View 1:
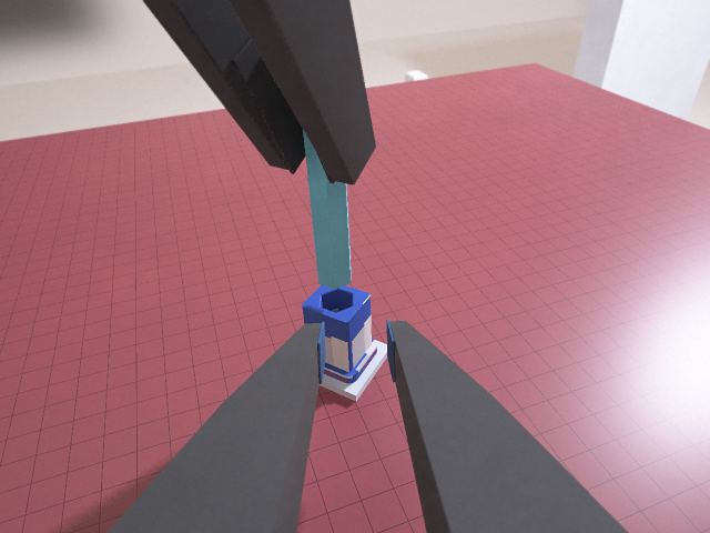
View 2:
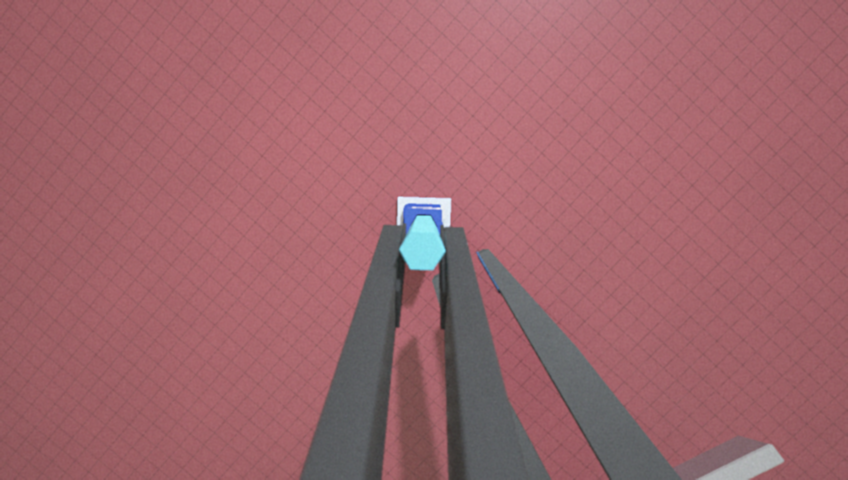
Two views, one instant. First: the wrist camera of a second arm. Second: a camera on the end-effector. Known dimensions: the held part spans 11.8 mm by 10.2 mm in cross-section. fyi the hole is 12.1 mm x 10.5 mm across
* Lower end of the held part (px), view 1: (335, 278)
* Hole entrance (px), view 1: (336, 299)
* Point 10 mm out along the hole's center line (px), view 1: (334, 275)
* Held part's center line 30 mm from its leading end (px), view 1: (328, 195)
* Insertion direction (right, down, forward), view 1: [0.03, 0.80, 0.59]
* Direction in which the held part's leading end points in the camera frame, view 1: [0.04, 0.81, 0.59]
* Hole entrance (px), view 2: (423, 226)
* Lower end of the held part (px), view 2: (423, 227)
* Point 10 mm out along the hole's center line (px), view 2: (423, 227)
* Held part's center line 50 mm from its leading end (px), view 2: (422, 239)
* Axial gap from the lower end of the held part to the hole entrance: 8.9 mm
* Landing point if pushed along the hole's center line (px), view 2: (423, 226)
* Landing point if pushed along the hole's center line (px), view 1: (336, 299)
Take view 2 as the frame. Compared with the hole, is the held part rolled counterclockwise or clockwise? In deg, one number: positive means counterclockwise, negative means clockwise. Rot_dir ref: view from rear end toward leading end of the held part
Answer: 0.0
